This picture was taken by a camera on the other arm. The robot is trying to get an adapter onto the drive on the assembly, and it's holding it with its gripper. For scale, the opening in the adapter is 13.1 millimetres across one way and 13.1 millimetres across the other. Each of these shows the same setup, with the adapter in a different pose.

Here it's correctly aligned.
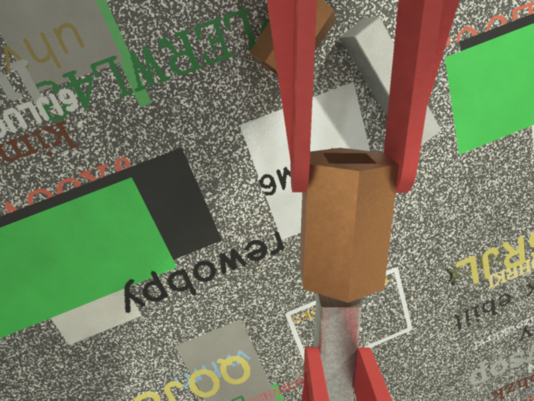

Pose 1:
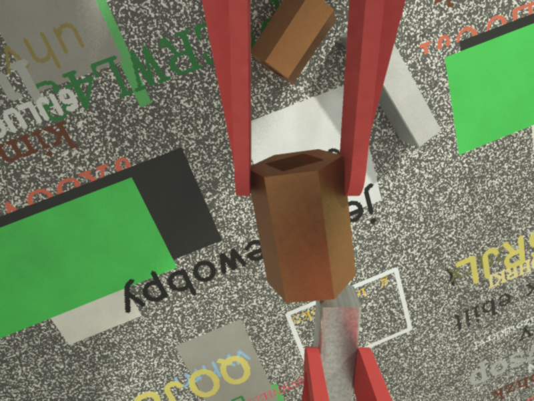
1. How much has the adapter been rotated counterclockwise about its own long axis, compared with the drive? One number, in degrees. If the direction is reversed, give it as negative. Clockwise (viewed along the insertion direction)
23

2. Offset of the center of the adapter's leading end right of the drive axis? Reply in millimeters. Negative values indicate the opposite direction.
-9

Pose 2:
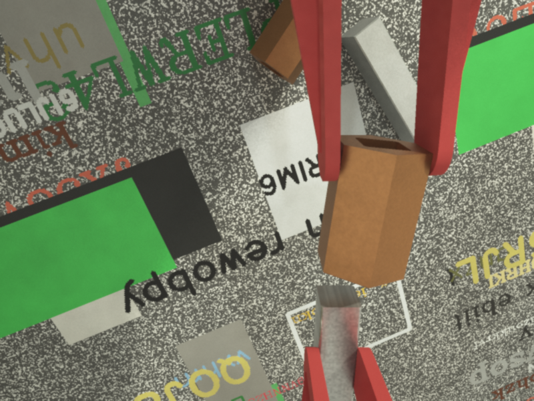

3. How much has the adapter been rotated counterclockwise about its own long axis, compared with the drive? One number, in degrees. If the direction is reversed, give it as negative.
0

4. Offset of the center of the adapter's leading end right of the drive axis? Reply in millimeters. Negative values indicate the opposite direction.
5

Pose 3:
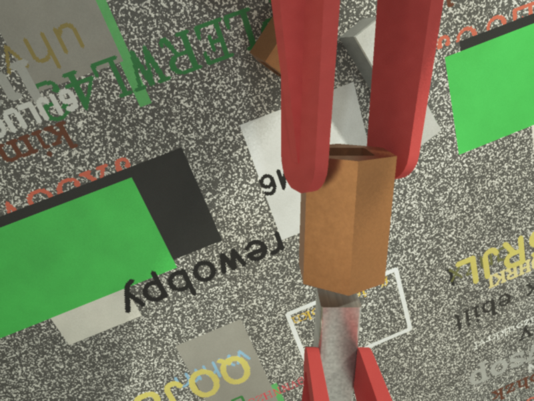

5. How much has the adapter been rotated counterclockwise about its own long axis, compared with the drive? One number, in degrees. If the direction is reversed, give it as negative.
1

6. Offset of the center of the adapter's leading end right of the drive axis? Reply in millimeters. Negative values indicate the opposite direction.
0

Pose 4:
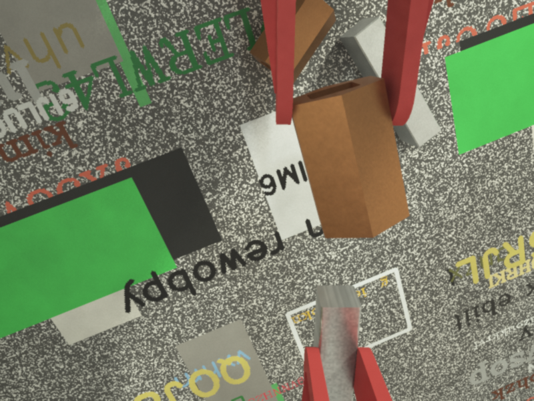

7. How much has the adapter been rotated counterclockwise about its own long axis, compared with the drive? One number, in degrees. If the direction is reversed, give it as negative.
0

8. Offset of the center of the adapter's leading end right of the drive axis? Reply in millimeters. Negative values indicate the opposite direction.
5

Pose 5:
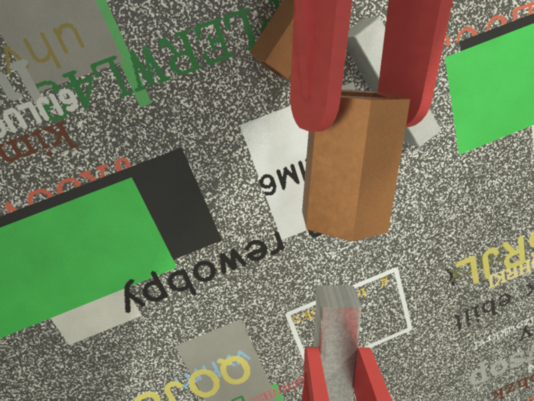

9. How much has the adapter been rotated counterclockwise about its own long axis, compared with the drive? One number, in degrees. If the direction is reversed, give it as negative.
1

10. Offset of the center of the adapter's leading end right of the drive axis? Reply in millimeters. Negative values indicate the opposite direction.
0

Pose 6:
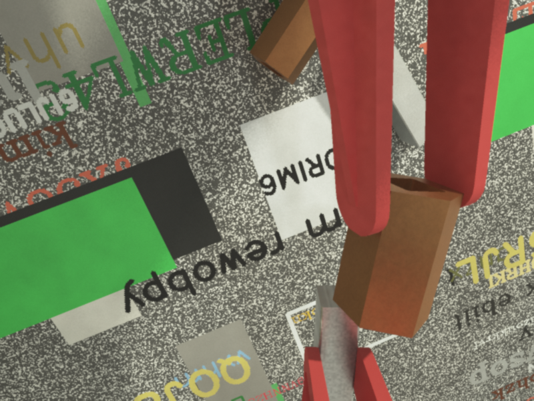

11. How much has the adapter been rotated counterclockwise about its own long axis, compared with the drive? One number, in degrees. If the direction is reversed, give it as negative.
21

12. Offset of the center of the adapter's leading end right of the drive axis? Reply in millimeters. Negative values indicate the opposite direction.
13

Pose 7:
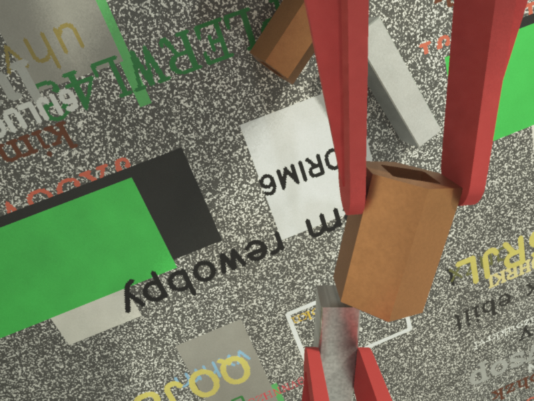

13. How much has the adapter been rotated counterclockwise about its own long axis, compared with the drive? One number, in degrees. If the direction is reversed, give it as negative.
0

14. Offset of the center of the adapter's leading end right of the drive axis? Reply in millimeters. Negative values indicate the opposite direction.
11
